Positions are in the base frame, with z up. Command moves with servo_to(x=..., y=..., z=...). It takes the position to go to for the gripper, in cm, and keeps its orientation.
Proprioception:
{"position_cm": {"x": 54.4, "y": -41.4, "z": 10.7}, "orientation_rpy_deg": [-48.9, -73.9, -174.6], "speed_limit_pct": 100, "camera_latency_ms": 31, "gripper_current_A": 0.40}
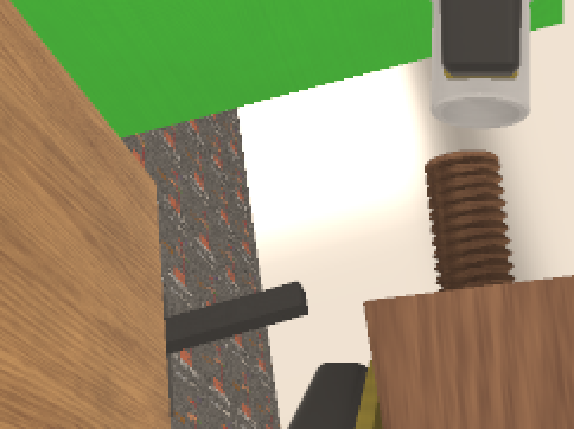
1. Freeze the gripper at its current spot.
servo_to(x=54.4, y=-41.4, z=10.7)
